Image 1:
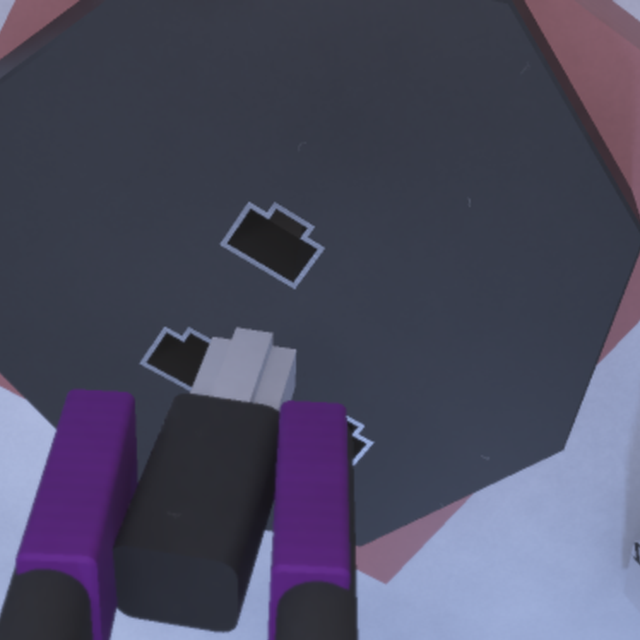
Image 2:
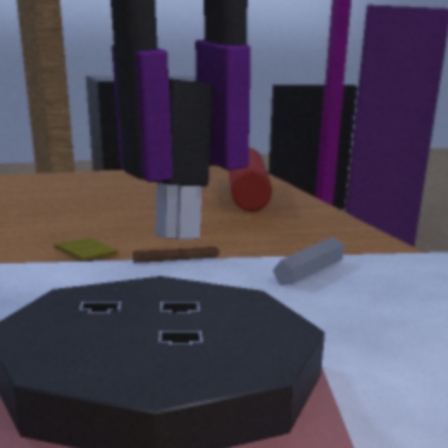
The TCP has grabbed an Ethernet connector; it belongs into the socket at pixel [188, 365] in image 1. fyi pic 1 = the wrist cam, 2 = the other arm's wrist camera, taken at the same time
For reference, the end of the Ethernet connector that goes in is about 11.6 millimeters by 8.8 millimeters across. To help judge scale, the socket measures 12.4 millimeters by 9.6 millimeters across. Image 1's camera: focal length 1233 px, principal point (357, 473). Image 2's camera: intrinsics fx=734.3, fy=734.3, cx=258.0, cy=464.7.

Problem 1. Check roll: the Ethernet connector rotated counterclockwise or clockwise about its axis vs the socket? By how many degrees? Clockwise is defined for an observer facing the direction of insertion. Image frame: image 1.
Counterclockwise, 30°

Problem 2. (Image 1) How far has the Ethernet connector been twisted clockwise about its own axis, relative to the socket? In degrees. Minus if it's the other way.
-30

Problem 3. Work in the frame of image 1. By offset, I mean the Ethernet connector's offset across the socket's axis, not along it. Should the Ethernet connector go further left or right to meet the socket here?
left

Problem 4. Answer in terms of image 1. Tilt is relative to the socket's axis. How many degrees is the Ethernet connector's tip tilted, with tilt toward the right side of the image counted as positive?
6°

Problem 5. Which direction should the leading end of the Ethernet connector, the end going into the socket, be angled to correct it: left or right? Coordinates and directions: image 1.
left

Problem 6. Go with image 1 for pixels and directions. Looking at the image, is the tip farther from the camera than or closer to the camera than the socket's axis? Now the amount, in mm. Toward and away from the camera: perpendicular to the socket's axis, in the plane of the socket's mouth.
Closer, 25.3 mm

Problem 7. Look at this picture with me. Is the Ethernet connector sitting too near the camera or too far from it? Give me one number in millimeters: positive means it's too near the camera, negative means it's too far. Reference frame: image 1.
+25.3 mm

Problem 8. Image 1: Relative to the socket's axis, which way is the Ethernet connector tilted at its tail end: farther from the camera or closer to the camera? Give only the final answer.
Farther

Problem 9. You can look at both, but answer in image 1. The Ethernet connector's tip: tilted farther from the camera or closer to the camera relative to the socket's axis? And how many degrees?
Closer, 7°
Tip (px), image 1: (254, 360)
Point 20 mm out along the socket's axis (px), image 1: (170, 435)
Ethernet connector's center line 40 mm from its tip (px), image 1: (178, 578)
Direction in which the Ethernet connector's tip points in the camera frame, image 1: [0.16, -0.69, 0.71]
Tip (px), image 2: (177, 236)
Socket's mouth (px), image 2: (179, 306)
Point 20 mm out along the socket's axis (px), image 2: (178, 250)
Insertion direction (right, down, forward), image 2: [-0.04, 0.84, 0.54]
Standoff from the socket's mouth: 32.2 mm
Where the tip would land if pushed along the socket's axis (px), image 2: (179, 336)
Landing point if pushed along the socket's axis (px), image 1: (274, 248)

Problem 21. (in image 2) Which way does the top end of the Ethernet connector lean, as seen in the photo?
Right

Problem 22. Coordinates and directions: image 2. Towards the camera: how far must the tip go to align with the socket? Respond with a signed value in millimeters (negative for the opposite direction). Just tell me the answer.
-27.1
